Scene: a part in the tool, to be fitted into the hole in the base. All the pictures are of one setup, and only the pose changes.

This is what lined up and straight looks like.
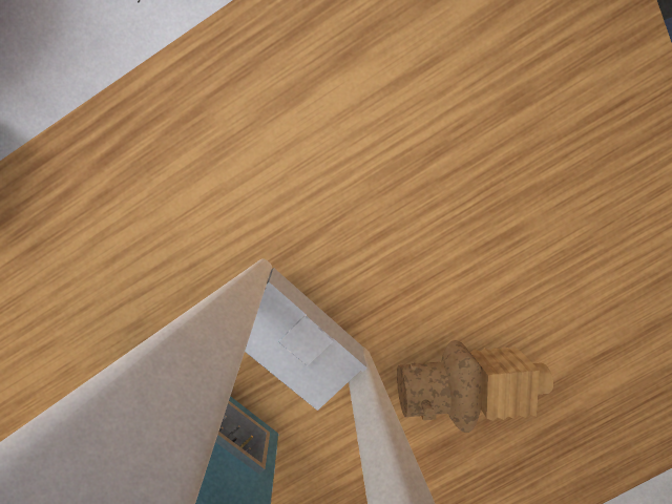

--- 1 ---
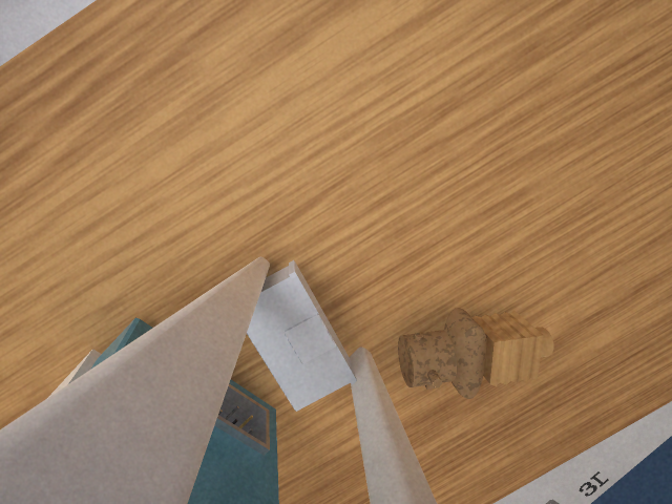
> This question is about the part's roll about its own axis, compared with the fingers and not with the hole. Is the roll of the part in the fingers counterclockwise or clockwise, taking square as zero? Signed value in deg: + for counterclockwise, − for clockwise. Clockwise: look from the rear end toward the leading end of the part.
1
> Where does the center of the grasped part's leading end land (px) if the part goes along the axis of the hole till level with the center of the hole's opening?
[227, 389]
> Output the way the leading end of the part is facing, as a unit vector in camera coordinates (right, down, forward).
[-0.88, 0.47, 0.00]

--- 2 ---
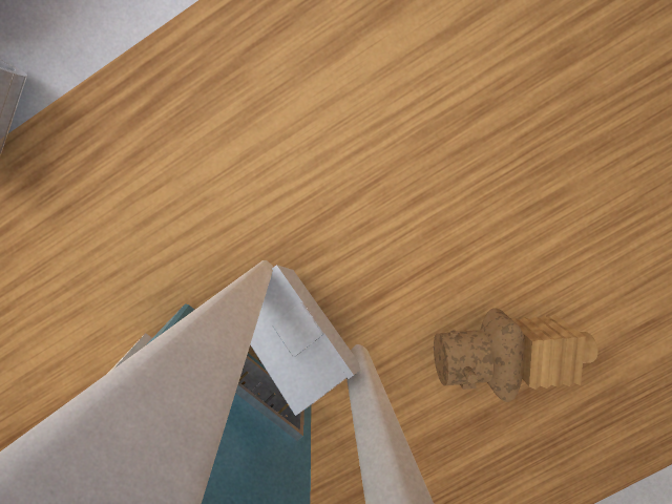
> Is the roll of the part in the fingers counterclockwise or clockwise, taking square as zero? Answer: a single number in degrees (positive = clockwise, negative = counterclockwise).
29
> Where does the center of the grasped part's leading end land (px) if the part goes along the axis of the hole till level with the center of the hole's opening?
[252, 374]
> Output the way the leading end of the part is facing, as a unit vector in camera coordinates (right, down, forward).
[-0.78, 0.62, 0.11]

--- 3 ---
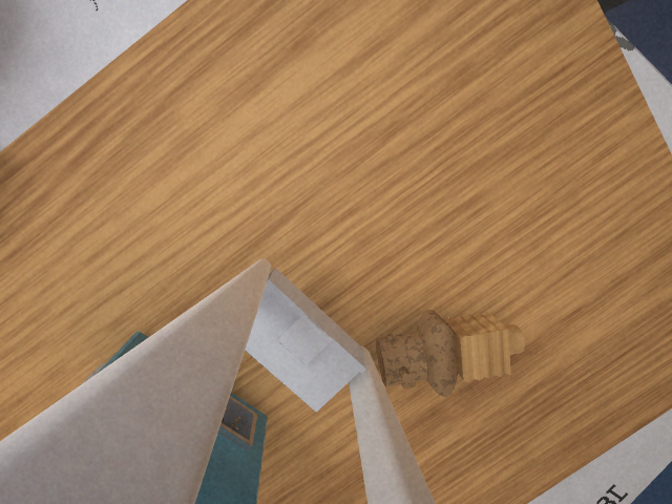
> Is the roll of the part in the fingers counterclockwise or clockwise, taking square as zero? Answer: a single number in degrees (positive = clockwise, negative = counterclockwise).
4
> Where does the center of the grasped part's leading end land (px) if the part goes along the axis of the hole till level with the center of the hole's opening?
[221, 422]
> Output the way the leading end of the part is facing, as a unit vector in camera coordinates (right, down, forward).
[-0.70, 0.70, 0.14]

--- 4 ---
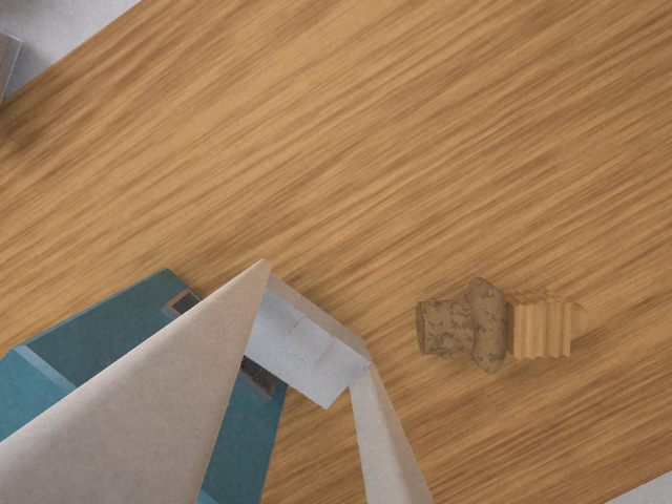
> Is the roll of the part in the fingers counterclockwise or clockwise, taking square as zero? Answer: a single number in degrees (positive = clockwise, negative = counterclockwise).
0
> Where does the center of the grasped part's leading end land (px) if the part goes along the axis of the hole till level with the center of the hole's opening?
[268, 374]
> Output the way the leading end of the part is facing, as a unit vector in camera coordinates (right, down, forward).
[-0.63, 0.76, 0.15]

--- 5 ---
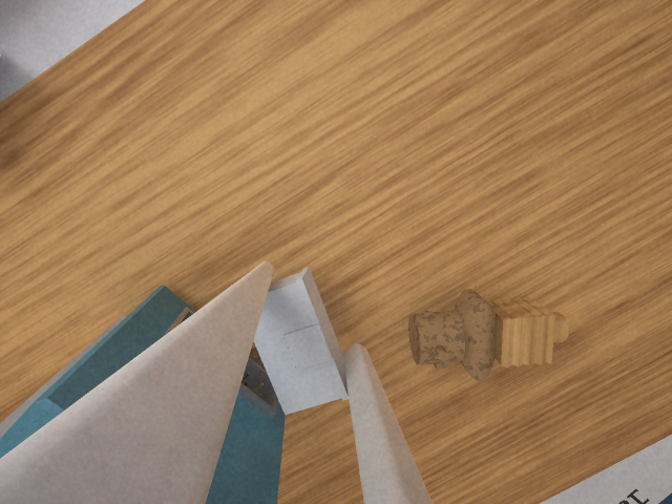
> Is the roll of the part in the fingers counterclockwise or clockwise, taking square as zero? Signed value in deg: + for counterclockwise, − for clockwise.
-8
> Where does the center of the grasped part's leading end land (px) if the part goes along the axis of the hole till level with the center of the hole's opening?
[245, 371]
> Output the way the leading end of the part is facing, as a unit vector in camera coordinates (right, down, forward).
[-0.94, 0.32, 0.14]

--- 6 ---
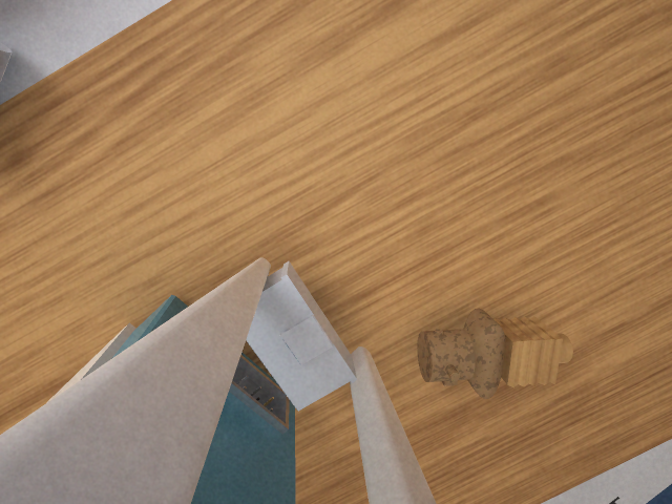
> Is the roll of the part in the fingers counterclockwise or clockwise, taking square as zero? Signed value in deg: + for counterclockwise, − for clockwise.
0
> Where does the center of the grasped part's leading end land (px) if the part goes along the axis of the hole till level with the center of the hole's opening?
[243, 373]
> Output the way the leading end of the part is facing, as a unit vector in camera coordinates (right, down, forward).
[-0.86, 0.51, 0.07]

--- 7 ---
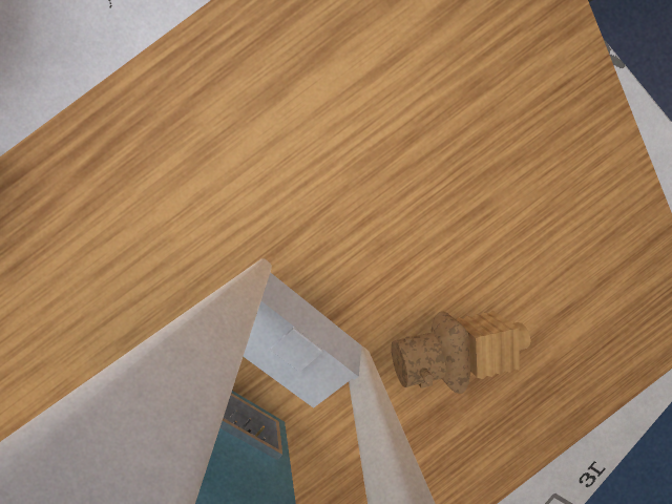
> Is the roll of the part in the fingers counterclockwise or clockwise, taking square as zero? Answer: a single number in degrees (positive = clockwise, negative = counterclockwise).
-1
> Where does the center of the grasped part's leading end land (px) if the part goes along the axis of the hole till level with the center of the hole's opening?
[231, 408]
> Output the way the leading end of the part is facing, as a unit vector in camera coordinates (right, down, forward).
[-0.66, 0.64, 0.40]
